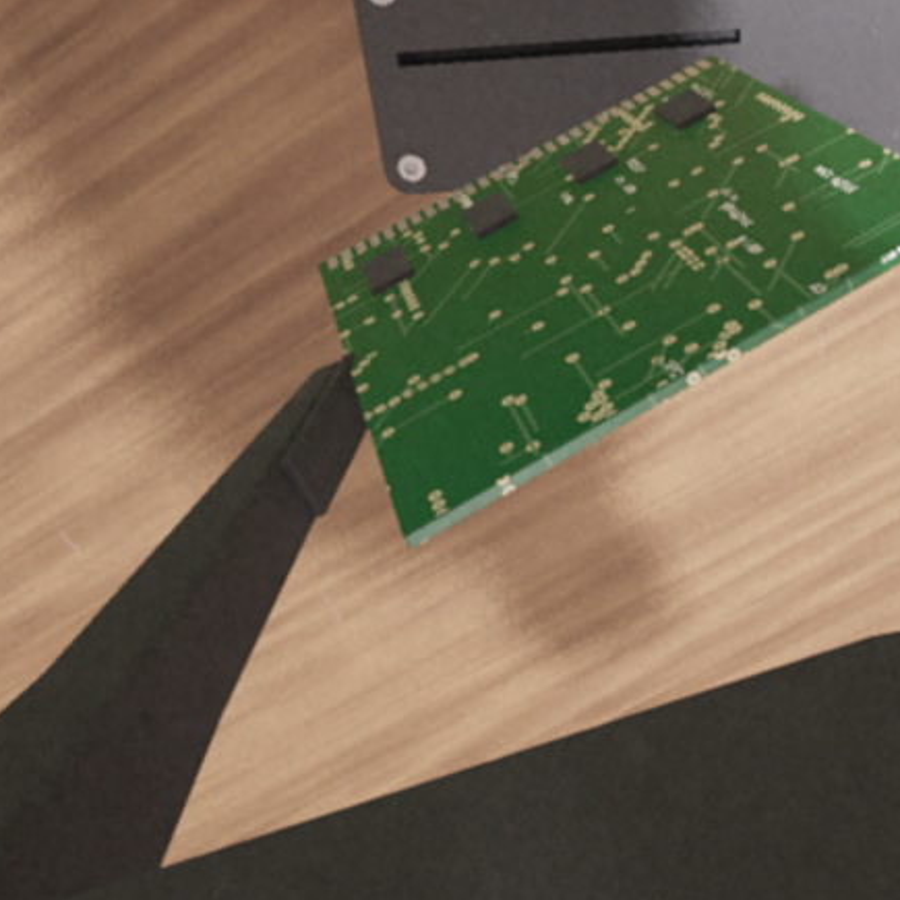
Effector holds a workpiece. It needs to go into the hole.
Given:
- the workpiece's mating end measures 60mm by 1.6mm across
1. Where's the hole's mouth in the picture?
[568, 48]
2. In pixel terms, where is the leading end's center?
[522, 161]
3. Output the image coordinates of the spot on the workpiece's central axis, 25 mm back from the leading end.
[573, 218]
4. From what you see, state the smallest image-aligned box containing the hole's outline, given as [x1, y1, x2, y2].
[395, 28, 740, 67]
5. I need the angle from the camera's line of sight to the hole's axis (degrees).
14 deg
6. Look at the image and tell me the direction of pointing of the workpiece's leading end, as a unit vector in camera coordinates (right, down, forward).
[-0.37, -0.36, 0.86]
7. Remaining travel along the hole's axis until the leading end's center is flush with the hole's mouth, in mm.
Unclear from nearly end-on: about 40 to 64 mm. A look from the side would settle it.
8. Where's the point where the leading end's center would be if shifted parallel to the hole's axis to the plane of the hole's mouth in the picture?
[569, 59]
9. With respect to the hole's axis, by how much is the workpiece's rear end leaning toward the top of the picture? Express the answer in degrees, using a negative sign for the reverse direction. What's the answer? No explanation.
+1
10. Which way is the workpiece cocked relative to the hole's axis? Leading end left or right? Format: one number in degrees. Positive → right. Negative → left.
-22
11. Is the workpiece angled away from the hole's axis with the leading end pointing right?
No
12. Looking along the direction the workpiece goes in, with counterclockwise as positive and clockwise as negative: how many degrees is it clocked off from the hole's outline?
19°
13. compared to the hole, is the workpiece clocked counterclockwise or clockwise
counterclockwise
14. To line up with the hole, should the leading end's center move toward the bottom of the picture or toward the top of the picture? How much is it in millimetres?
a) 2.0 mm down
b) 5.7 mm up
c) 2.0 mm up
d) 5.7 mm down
c
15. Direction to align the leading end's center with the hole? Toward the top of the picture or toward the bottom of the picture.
Up
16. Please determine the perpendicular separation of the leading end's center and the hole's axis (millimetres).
2.0 mm
